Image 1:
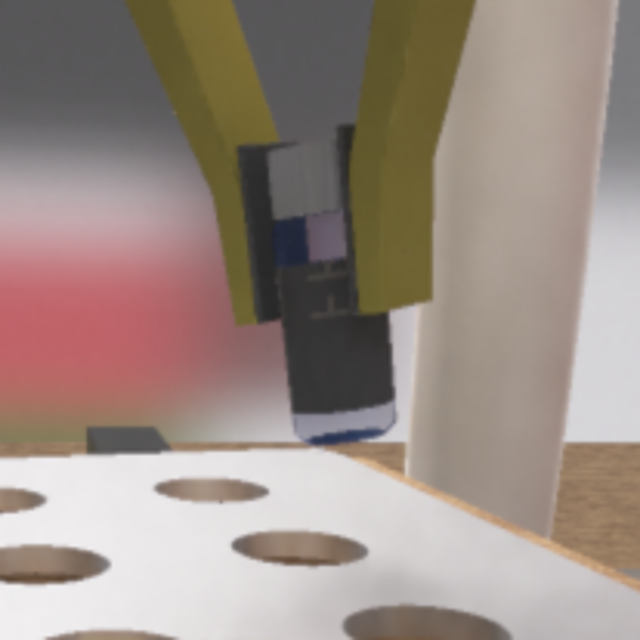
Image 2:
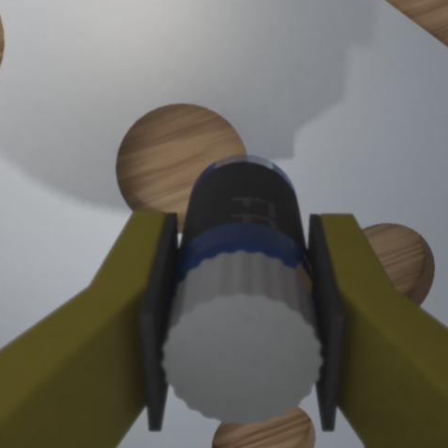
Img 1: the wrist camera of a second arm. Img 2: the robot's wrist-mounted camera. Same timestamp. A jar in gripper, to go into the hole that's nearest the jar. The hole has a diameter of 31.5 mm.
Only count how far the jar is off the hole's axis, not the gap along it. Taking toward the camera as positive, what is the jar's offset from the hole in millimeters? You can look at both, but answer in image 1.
6.1 mm
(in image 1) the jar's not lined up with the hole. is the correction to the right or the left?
to the left
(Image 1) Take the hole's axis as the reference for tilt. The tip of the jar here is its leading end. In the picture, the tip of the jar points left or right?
right
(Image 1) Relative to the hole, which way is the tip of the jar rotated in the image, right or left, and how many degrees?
Right, 9.7 degrees
